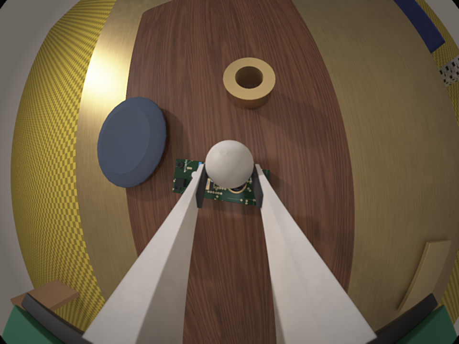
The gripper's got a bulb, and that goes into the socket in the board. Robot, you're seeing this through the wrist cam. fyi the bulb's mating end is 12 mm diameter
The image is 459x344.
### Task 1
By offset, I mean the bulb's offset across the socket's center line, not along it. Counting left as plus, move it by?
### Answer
3.2 mm
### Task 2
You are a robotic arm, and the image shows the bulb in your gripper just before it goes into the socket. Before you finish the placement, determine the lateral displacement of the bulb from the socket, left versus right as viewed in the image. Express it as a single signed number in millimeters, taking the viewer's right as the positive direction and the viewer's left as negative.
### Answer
+3.2 mm
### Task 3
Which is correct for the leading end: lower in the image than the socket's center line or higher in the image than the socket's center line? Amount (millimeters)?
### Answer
higher, 1.6 mm
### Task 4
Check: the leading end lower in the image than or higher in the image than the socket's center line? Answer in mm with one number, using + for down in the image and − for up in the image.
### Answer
-1.6
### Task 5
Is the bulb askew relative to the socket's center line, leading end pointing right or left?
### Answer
right
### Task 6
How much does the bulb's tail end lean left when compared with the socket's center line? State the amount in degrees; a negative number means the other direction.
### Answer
+6.7
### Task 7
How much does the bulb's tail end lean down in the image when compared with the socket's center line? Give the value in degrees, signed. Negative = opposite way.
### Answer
-22.0
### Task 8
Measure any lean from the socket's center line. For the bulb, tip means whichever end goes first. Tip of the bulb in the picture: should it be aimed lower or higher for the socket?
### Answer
higher
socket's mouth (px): (236, 183)
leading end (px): (238, 181)
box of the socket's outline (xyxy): [228, 175, 244, 191]
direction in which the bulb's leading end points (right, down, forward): [0.23, 0.41, 0.88]
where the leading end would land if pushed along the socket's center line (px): (240, 181)
